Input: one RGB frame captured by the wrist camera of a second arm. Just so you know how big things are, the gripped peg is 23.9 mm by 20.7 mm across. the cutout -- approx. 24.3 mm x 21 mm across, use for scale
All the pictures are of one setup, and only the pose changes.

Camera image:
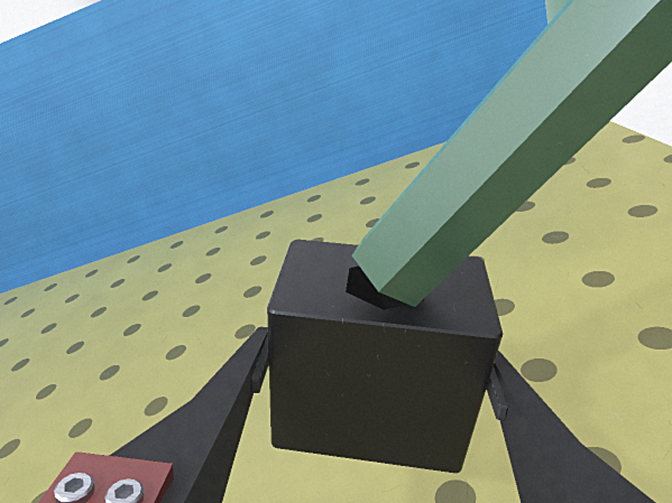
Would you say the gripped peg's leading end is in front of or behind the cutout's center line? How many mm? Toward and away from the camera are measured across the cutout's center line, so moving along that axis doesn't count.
4.7 mm in front

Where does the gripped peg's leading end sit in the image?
(387, 271)

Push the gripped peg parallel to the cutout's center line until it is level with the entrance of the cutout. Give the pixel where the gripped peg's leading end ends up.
(385, 293)

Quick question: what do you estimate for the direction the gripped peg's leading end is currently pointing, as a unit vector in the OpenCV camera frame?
[-0.55, 0.66, 0.51]

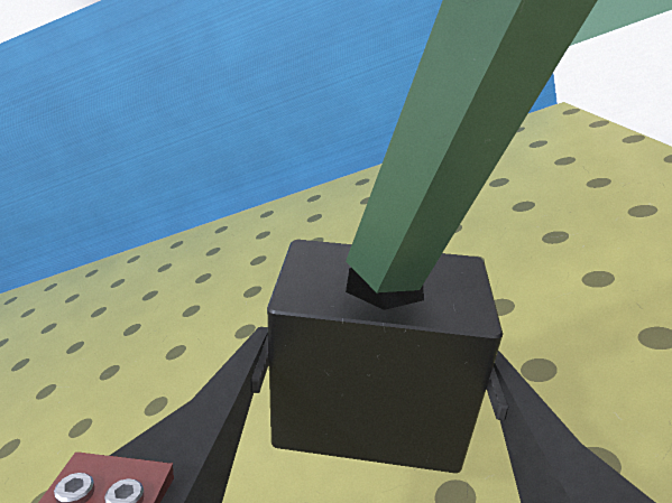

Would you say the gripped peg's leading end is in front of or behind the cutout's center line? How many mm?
0.1 mm in front

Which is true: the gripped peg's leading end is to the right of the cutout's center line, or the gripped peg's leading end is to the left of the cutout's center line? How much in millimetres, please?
0.1 mm left

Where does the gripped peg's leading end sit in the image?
(387, 259)

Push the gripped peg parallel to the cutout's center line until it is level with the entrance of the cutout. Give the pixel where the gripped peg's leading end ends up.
(384, 283)

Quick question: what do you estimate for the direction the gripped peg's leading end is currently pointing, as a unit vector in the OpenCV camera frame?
[-0.17, 0.59, 0.79]

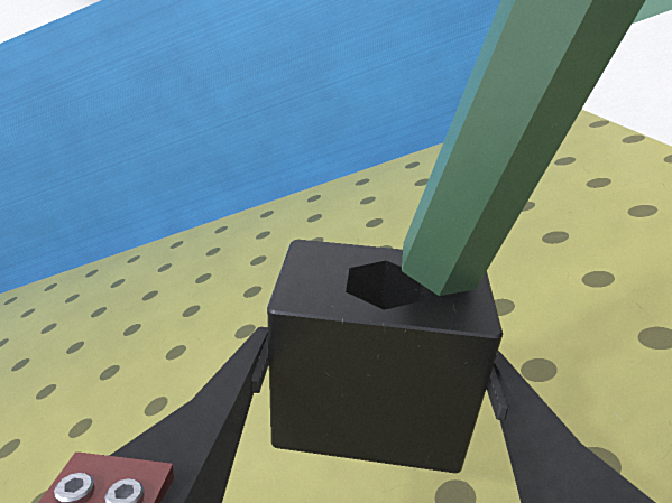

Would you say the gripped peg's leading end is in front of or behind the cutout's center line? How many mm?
6.4 mm behind

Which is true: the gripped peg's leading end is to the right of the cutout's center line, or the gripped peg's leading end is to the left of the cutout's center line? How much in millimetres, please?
13.6 mm right

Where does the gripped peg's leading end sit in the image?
(438, 265)

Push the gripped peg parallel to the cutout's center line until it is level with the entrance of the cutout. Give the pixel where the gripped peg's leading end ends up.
(435, 278)

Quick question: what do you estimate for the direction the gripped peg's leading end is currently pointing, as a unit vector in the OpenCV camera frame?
[-0.17, 0.70, 0.69]

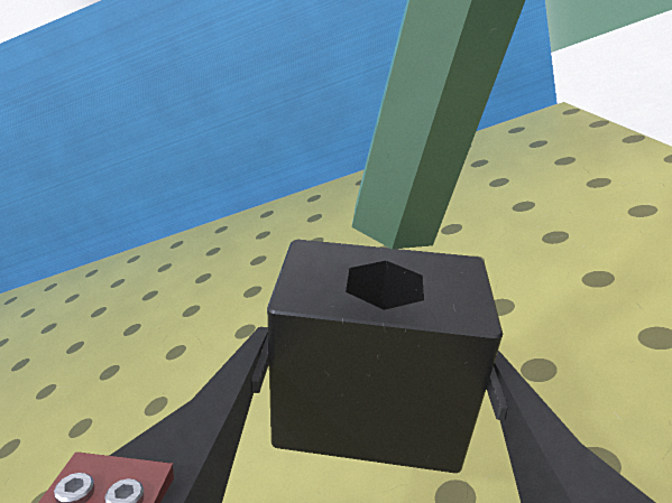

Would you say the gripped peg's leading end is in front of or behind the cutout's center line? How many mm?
0.1 mm in front

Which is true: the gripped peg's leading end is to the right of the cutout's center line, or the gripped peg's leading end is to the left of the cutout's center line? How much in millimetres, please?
0.0 mm

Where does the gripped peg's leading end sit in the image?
(392, 224)

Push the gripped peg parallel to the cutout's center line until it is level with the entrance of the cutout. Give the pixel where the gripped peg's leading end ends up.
(385, 283)

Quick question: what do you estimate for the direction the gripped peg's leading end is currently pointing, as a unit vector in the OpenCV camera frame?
[-0.17, 0.80, 0.58]

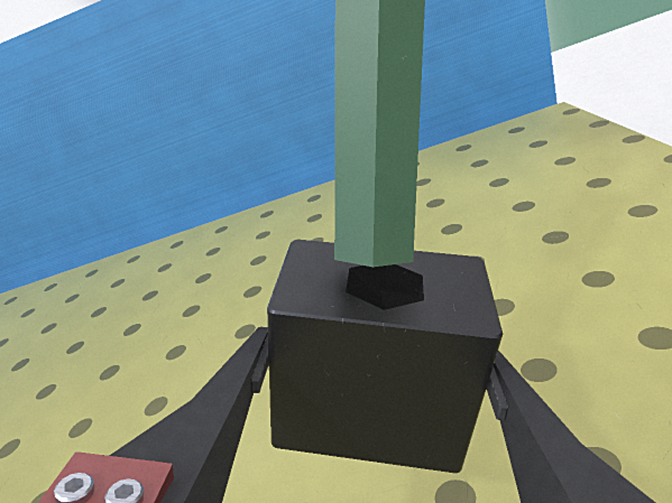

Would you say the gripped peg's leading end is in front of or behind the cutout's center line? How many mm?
2.6 mm behind

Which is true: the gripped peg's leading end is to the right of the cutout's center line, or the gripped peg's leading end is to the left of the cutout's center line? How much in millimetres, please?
3.9 mm left

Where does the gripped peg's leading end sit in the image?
(374, 255)

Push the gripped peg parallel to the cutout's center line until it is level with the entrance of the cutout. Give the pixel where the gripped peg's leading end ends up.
(371, 276)

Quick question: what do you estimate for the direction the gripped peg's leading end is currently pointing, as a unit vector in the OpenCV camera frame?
[0.01, 0.96, 0.27]

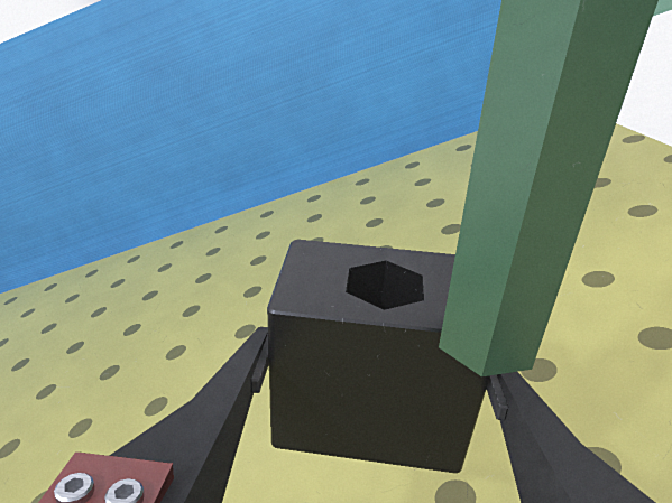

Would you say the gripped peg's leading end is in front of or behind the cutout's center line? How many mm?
16.4 mm in front

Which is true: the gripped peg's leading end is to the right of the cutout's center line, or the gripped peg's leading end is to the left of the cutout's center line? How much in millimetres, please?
27.5 mm right

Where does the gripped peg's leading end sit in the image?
(486, 340)

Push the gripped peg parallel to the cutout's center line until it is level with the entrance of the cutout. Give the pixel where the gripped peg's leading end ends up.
(485, 343)

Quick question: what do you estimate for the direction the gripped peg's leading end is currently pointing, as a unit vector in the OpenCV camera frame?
[0.01, 0.81, 0.58]

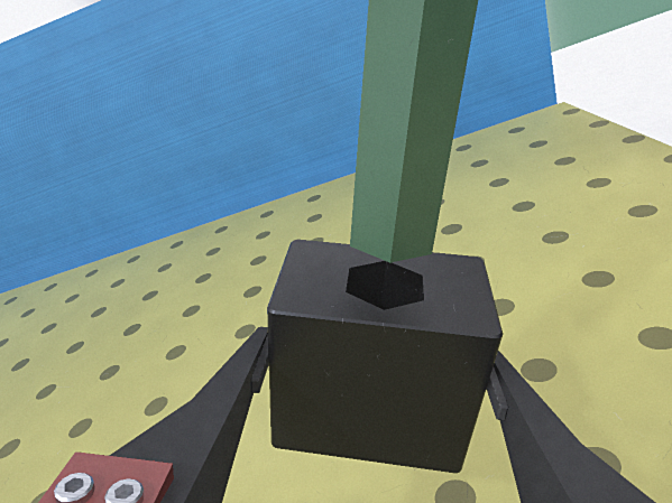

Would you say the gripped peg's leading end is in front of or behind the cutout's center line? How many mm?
0.0 mm

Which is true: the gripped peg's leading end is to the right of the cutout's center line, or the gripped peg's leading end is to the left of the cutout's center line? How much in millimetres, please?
0.0 mm

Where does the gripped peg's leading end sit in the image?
(390, 238)

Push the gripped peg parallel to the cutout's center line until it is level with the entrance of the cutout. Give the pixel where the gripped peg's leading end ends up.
(385, 283)

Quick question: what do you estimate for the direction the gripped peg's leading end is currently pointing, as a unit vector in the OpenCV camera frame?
[-0.03, 0.84, 0.55]

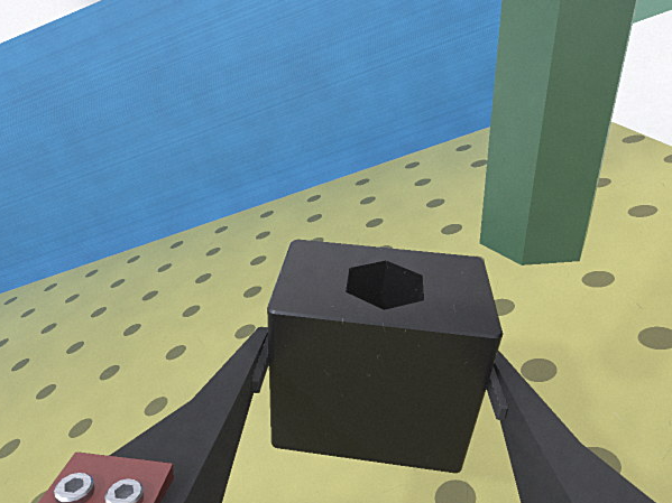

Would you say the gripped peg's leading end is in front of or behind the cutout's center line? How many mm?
5.4 mm in front

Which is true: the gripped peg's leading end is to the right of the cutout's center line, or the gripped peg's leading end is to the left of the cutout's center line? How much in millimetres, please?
32.7 mm right

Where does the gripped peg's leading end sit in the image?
(532, 239)

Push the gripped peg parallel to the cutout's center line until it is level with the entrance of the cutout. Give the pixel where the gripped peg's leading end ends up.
(507, 321)

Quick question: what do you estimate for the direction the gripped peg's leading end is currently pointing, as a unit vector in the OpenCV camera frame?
[0.09, 0.85, 0.52]
